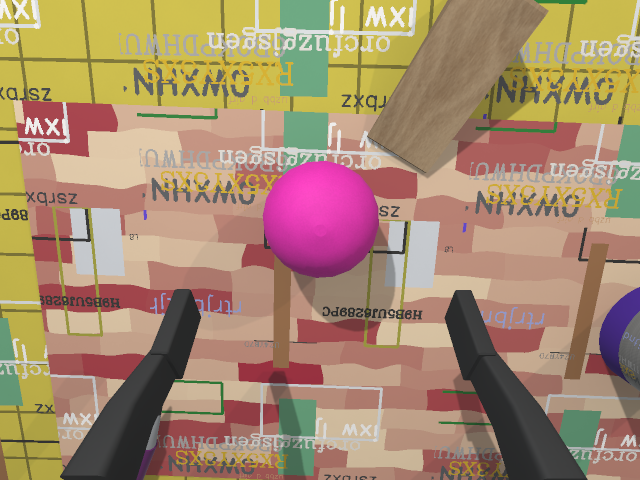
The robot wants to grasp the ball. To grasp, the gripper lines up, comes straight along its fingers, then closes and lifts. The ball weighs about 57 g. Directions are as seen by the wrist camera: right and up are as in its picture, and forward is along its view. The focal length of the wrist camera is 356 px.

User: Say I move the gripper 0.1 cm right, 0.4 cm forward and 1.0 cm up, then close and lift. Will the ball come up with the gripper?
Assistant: No

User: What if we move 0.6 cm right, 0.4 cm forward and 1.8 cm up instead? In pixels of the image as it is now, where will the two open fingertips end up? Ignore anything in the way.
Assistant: (214, 258) and (460, 259)

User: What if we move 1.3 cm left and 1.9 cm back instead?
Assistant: (140, 313) and (431, 314)

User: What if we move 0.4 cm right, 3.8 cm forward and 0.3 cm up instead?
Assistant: (230, 284) and (430, 285)
